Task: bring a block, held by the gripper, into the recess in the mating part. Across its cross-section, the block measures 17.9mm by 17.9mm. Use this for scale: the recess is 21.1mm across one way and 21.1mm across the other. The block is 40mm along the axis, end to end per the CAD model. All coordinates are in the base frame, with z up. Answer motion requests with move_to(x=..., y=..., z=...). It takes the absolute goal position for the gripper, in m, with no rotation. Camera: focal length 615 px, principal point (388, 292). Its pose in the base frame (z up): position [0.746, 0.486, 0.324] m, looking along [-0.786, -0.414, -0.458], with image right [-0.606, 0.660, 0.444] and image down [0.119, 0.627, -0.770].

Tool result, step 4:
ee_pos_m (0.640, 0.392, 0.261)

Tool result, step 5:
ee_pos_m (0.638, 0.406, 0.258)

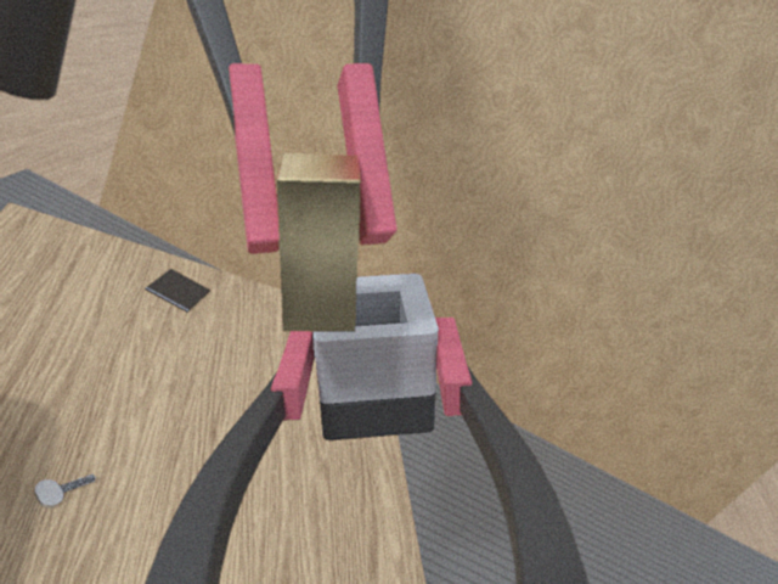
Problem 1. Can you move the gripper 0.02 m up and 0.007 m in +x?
move_to(x=0.645, y=0.406, z=0.278)
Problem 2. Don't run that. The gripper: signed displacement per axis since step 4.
(-0.002, 0.014, -0.003)
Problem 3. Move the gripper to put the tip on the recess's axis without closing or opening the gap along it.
move_to(x=0.605, y=0.390, z=0.263)
